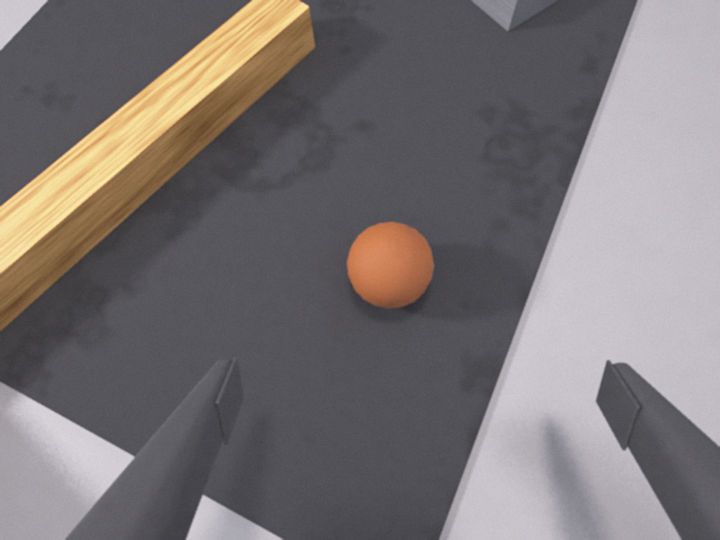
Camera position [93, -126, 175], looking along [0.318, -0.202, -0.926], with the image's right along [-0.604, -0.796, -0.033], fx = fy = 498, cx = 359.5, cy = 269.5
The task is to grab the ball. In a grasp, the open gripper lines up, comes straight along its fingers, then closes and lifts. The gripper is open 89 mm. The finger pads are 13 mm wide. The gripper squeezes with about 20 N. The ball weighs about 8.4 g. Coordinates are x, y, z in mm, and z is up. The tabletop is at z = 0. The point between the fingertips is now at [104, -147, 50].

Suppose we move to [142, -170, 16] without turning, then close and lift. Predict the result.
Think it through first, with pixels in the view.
Open fingertips: [260, 266] and [519, 266]
Their height above the table: 16 mm
Way in: clear.
The fingers overlap it by 13 mm from their tips.
Width at the pads: 29 mm
Once gripped, the pads press on it about 10° from head-on.
Weight: about 8.4 g
Center of mass: [390, 265]
The pads can hold that.
Answer: It's held firmly, and lifts cleanly.
